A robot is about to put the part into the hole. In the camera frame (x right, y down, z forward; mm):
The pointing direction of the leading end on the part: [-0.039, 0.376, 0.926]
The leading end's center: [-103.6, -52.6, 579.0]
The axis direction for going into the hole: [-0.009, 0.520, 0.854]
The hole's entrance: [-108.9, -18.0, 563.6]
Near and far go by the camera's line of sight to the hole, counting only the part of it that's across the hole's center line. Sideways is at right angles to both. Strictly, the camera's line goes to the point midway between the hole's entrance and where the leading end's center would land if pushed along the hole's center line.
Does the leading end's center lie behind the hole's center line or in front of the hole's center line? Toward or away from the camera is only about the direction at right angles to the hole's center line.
Behind

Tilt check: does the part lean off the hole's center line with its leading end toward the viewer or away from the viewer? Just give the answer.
Away

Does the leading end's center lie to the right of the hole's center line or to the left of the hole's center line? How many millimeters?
Right, 16.1 mm
